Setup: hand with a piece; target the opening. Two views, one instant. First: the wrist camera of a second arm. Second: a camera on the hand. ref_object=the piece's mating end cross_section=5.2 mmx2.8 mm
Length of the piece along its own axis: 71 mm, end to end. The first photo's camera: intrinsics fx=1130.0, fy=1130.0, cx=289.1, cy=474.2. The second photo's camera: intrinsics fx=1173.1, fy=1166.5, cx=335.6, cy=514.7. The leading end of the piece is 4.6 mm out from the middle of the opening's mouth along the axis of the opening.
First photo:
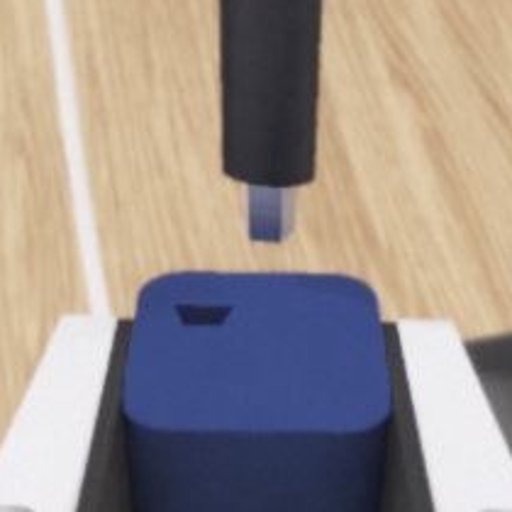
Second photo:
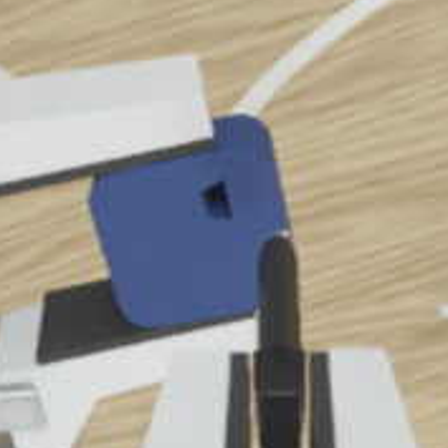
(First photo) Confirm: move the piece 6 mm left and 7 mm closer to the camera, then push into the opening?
No. Turn the piece 11° counterclockwise, as seen from its rear end. Then make that move, and push it straight in.
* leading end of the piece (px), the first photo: (267, 235)
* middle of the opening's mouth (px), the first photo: (203, 315)
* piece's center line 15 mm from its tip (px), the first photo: (269, 87)
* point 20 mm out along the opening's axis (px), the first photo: (197, 117)
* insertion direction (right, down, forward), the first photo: [-0.03, 0.75, 0.66]
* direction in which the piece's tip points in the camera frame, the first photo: [-0.03, 0.75, 0.66]
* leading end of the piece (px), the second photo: (278, 246)
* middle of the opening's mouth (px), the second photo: (216, 202)
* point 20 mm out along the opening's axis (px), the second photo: (210, 261)
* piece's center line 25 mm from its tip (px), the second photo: (279, 329)
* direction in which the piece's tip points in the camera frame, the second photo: [-0.04, -0.59, 0.81]
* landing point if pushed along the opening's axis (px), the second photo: (278, 233)
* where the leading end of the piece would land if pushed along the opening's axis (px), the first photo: (266, 275)

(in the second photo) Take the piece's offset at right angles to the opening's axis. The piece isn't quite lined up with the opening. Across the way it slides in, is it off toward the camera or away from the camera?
away

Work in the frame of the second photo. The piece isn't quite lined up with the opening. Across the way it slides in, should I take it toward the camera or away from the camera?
toward

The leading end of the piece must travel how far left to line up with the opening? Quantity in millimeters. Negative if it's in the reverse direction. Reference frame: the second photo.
9

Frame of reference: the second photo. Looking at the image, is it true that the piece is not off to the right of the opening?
No
